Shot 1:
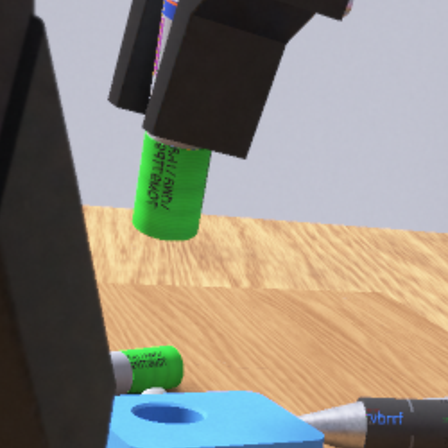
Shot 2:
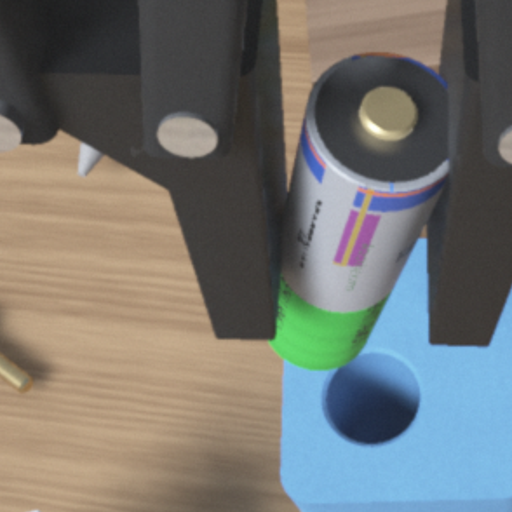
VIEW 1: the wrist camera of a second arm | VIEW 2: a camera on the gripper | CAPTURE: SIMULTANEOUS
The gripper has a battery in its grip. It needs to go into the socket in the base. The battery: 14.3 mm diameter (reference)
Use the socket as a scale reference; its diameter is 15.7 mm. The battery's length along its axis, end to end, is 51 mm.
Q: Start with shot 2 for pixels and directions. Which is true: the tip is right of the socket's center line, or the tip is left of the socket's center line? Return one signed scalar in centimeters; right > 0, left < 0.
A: -0.34

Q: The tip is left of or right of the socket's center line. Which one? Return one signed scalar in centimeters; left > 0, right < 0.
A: 0.34

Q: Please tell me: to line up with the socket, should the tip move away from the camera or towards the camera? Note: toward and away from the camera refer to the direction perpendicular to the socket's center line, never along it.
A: Away

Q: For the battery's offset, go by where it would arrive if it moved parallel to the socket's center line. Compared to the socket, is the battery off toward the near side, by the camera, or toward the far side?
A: Toward the near side, 1.6 mm.

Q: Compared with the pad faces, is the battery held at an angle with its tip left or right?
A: Left

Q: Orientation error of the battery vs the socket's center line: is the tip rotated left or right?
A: Left

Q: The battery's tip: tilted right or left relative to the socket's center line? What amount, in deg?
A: Left, 15°

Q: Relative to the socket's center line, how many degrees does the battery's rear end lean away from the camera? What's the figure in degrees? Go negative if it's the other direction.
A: -7

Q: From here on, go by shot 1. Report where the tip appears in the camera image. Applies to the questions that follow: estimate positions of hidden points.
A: (164, 227)

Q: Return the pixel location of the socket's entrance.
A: (169, 412)

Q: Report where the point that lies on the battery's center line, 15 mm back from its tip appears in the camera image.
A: (175, 162)

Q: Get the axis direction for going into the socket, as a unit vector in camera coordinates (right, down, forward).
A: [-0.10, 0.95, 0.31]

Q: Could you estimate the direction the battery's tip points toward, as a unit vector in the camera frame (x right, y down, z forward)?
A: [-0.21, 0.82, 0.53]

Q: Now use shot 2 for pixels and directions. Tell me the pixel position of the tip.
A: (316, 319)

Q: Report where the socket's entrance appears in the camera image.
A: (372, 396)

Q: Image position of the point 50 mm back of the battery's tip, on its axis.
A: (387, 117)

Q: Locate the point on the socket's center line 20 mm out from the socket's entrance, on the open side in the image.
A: (357, 354)

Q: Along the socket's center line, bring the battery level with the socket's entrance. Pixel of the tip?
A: (356, 412)

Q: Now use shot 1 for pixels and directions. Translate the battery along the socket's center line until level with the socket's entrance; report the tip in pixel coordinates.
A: (153, 409)
